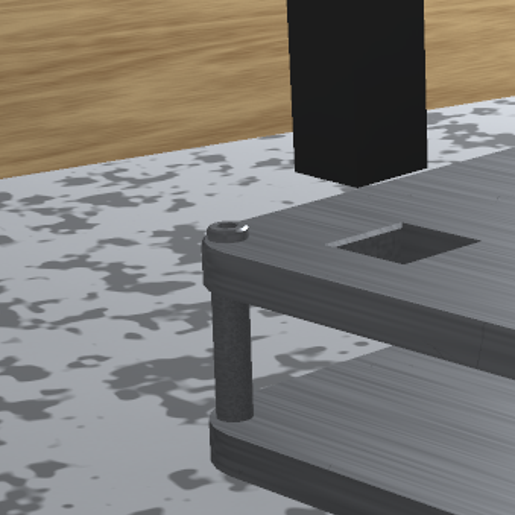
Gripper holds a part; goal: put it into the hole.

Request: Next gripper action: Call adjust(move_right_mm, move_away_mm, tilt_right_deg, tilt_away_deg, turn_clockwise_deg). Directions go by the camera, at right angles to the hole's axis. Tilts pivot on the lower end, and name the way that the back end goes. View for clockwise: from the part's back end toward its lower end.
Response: adjust(5.2, -7.8, 1, 2, -3)

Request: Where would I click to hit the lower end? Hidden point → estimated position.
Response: [361, 170]

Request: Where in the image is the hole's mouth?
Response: [402, 242]

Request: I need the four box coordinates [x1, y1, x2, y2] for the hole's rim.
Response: [329, 223, 476, 262]

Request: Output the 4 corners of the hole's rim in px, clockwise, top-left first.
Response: [329, 244], [401, 223], [476, 241], [404, 262]

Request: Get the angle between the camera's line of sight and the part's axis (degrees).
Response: 74.8

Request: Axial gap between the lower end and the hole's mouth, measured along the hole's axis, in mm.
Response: 8 mm

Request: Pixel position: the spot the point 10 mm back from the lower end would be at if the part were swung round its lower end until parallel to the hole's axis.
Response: [359, 93]

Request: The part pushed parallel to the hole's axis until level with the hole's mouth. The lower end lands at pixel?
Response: [362, 227]
